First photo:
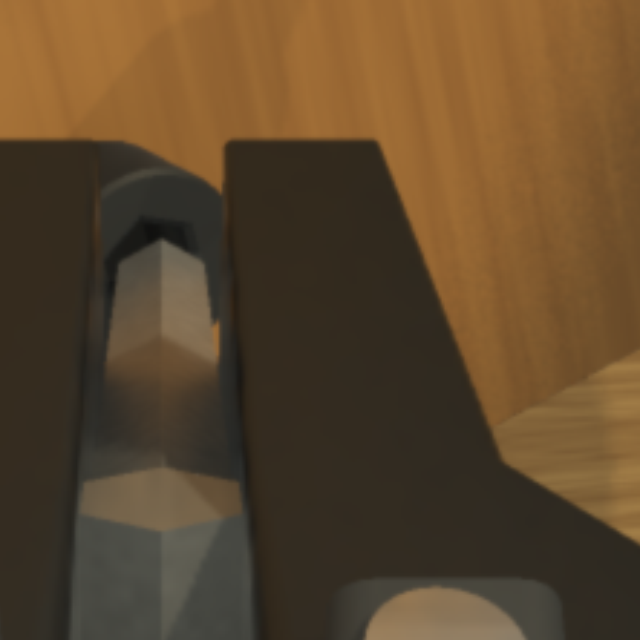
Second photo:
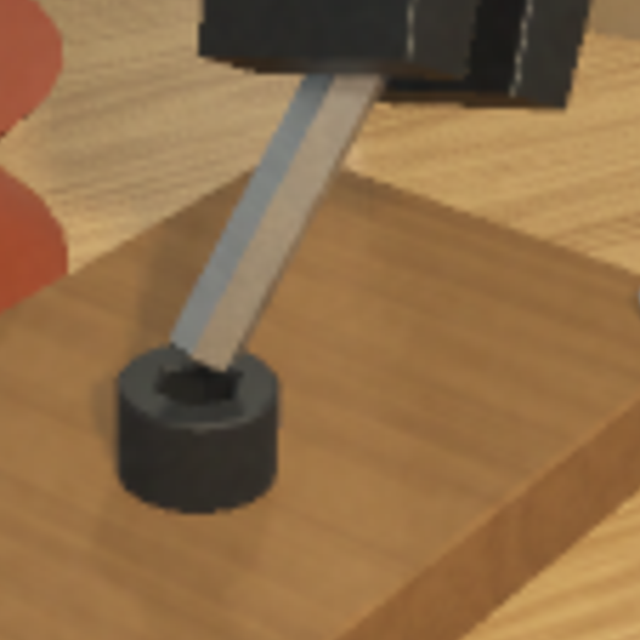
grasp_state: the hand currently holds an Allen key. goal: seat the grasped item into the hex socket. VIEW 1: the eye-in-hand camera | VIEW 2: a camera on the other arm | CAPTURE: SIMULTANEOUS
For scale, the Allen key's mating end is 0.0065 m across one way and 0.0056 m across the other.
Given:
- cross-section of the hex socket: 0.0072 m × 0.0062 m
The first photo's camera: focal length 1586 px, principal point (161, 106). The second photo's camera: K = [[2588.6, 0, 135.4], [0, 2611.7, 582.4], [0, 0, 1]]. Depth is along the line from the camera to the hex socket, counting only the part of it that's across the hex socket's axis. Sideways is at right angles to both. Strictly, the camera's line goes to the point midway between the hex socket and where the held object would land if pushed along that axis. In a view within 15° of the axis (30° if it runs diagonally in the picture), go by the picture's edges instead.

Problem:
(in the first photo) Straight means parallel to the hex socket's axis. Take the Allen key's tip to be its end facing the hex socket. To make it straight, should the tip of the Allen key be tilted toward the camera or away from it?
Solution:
The tip should be tilted 26° toward the camera.
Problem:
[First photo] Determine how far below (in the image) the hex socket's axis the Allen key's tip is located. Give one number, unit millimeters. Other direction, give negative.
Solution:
1
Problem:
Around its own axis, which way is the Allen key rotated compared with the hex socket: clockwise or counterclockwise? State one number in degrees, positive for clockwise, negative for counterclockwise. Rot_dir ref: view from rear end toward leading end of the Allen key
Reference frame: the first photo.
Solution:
16
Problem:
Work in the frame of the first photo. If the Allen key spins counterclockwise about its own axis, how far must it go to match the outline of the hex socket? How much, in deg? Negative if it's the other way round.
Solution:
16
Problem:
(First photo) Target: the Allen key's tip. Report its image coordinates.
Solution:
(161, 285)
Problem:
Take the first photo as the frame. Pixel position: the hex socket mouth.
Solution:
(153, 269)
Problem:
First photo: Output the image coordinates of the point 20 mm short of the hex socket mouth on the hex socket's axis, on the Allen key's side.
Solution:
(310, 372)
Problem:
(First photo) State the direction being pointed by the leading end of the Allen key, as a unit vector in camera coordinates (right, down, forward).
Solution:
[0.00, -0.10, 0.99]
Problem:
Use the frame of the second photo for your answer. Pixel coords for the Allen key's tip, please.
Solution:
(201, 355)
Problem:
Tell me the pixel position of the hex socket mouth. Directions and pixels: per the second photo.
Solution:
(197, 381)
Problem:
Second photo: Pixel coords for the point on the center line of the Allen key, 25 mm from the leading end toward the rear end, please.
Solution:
(337, 94)
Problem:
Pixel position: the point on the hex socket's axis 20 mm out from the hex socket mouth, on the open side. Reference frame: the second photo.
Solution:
(200, 168)
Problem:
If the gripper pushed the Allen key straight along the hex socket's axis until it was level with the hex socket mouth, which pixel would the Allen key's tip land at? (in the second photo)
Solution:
(200, 378)
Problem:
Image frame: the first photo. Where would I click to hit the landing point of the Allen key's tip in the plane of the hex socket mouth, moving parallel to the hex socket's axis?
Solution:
(146, 275)
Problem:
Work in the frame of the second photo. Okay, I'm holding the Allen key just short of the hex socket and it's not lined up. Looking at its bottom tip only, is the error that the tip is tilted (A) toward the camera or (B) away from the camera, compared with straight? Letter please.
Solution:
A
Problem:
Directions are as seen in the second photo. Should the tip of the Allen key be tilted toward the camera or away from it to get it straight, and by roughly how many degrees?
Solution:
Away from the camera, 11°
